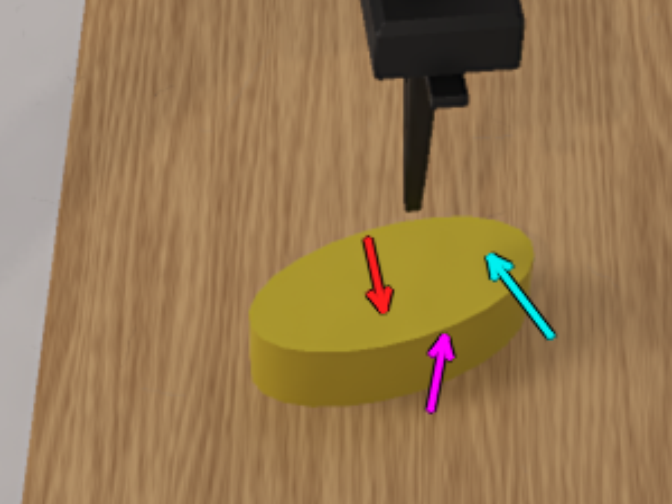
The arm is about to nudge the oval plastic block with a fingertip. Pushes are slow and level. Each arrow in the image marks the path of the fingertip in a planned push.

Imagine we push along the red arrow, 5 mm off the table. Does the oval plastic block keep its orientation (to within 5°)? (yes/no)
yes
